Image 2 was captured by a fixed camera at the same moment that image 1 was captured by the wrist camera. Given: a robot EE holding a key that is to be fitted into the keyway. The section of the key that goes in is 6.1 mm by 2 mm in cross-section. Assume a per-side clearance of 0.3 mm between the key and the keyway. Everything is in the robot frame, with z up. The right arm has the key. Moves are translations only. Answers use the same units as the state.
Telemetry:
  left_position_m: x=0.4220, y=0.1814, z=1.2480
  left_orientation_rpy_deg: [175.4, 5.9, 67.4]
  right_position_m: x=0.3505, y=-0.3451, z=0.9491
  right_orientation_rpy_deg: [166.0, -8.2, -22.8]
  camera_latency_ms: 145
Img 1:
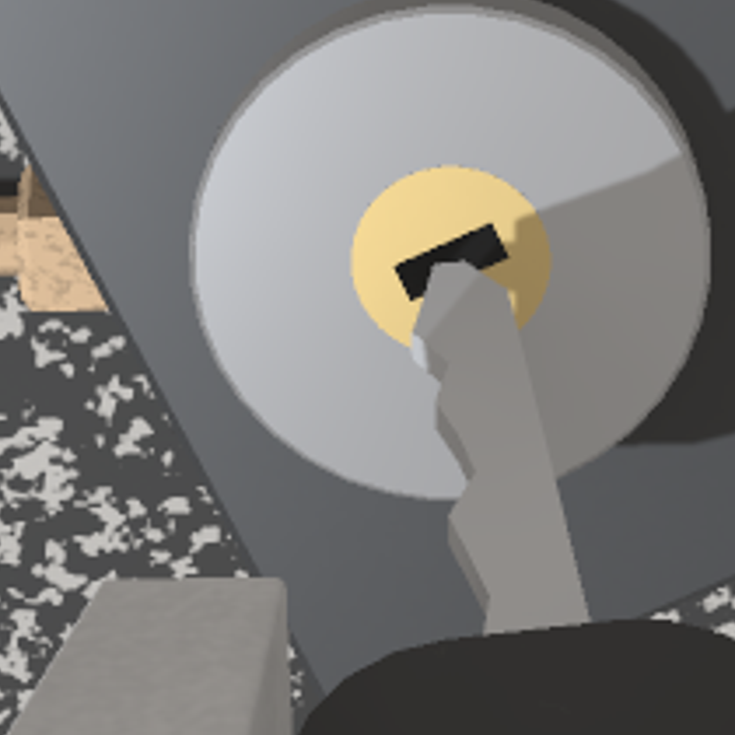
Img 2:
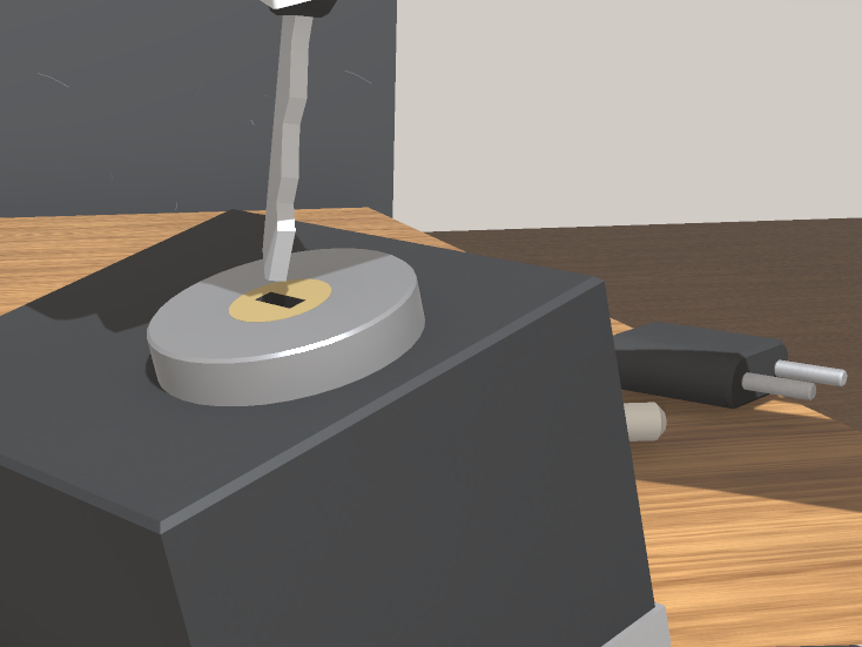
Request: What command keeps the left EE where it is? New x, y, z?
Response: x=0.4220, y=0.1814, z=1.2480
